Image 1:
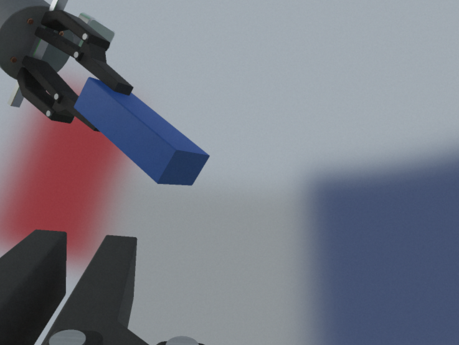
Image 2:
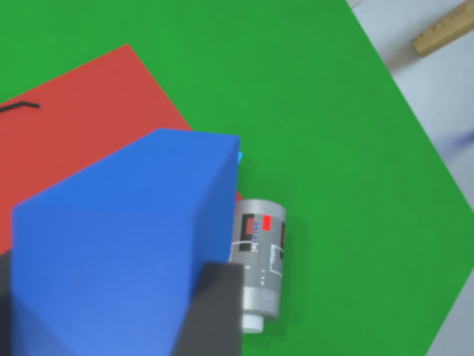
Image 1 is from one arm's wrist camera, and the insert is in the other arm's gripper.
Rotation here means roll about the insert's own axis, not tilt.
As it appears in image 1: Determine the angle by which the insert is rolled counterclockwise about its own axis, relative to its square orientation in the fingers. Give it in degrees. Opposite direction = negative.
0.0
